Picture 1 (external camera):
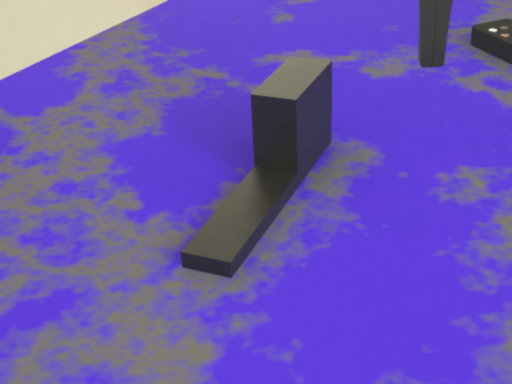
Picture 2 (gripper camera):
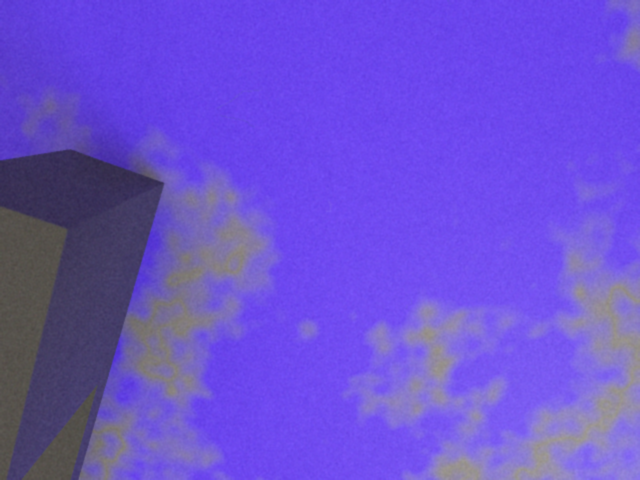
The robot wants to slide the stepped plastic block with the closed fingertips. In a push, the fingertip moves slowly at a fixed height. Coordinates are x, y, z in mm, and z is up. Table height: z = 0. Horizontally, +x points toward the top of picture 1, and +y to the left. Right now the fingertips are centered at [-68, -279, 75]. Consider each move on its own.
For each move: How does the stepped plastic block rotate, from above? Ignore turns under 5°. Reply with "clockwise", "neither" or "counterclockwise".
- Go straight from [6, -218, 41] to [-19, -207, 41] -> neither
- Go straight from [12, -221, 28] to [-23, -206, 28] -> neither
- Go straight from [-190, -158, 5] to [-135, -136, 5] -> clockwise
